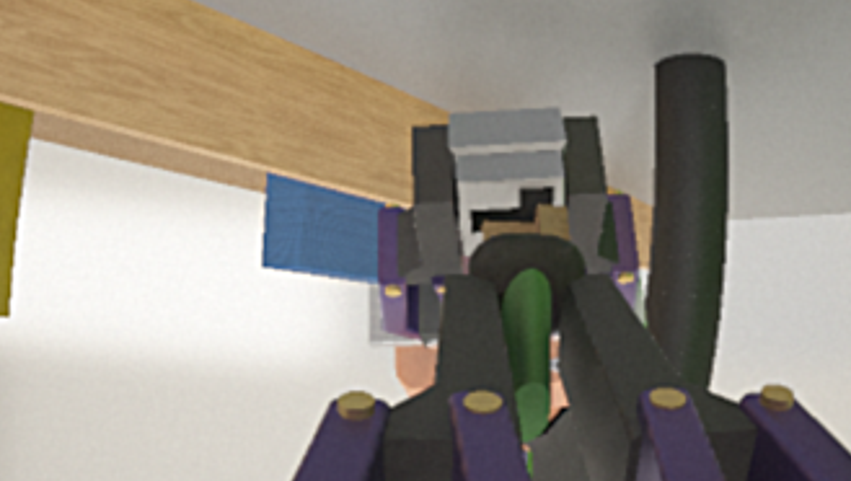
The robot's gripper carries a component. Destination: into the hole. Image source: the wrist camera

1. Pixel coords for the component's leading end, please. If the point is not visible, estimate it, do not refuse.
(522, 231)
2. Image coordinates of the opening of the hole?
(512, 219)
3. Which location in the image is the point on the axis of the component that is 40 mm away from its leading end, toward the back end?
(528, 401)
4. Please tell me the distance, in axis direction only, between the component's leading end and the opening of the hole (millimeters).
10.7 mm
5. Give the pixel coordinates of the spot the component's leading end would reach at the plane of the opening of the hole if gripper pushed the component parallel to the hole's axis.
(518, 195)
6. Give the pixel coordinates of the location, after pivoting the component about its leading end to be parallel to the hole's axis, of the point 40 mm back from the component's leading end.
(538, 400)
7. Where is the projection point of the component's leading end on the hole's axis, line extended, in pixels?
(515, 255)
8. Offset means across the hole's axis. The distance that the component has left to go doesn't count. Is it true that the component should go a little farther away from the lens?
Yes
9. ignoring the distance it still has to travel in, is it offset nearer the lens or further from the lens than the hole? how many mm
nearer the lens, 6.9 mm
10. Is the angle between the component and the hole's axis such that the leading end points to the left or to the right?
right
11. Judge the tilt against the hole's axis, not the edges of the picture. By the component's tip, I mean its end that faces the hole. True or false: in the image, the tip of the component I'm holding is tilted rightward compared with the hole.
True
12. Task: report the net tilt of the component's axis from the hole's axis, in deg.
2°
